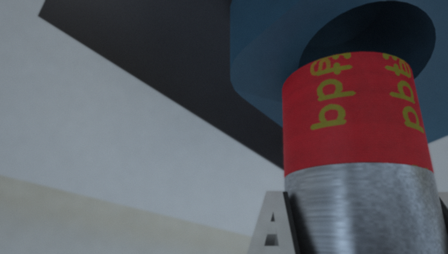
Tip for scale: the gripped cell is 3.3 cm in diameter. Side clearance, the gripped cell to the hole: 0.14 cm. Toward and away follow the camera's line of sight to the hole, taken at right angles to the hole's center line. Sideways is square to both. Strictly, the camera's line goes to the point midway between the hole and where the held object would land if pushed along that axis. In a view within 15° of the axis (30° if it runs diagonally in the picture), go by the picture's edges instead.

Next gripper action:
Tilt the gripped cell's back end 13° right and 15° to the near side, pivoting on its leading end. Shift the gripped cell 7 mm right. Then slide it straight in.
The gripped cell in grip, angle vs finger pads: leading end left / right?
Right
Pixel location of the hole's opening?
(362, 63)
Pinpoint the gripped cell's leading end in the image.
(342, 86)
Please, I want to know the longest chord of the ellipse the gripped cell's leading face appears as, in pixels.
131
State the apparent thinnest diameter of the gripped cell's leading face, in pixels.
58
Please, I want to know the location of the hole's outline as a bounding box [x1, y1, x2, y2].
[297, 0, 435, 108]
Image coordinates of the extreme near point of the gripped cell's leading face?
(321, 57)
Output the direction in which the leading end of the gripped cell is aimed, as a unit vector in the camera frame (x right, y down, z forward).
[0.06, -0.93, 0.37]
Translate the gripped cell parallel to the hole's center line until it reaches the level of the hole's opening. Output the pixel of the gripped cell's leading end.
(337, 74)
